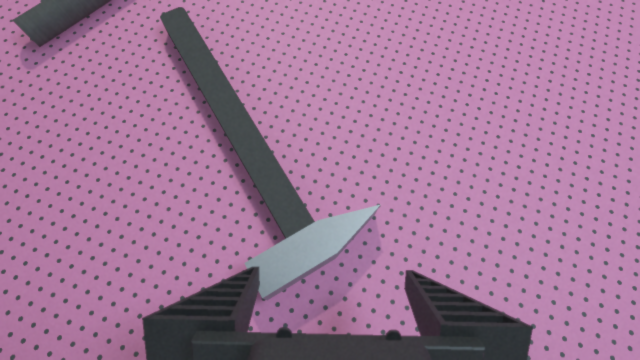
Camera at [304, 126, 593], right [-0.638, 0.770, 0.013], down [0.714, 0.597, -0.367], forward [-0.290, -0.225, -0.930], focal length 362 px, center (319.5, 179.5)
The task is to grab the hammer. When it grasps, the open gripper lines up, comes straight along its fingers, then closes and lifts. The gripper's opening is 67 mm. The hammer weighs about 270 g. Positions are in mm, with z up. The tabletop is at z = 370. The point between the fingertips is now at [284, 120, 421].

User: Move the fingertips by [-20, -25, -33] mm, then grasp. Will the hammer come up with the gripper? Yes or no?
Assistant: No

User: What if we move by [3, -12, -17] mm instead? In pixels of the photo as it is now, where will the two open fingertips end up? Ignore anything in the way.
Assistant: [242, 268] and [373, 271]

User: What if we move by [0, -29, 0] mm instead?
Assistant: [214, 235] and [354, 239]

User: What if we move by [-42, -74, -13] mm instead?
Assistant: [219, 135] and [336, 138]
